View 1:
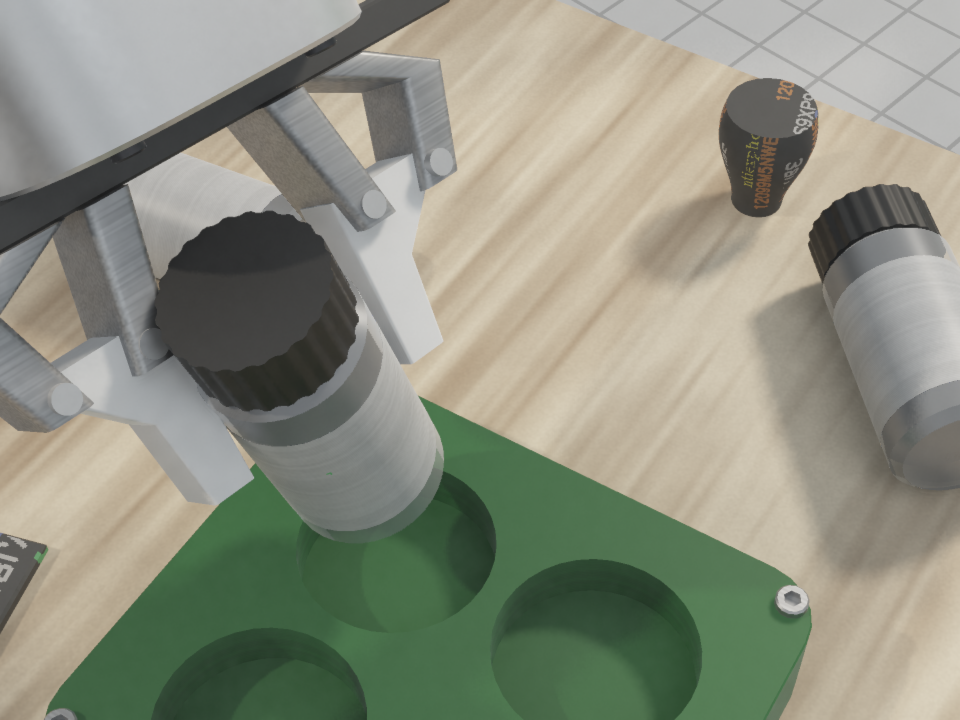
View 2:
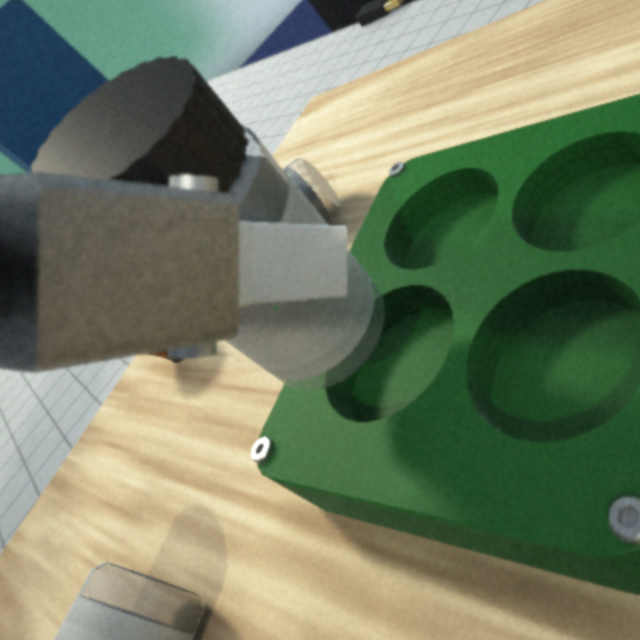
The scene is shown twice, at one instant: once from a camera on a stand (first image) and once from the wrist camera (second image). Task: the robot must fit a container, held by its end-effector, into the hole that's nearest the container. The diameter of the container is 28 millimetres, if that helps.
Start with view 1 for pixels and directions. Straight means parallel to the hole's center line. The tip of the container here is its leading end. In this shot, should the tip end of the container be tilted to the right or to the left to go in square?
It should be tilted to the left.
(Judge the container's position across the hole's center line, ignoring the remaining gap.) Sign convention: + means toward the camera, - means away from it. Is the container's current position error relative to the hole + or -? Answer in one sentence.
The error is -.
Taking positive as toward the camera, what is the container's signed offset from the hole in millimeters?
-5 mm
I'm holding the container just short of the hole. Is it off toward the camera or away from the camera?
It's off away from the camera.
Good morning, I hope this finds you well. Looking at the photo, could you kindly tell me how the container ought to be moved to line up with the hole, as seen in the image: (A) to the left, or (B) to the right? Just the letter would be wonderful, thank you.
B
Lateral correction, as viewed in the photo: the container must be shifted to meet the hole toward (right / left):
Right
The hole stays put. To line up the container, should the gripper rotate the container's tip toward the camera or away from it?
Rotate the tip 8° toward the camera.
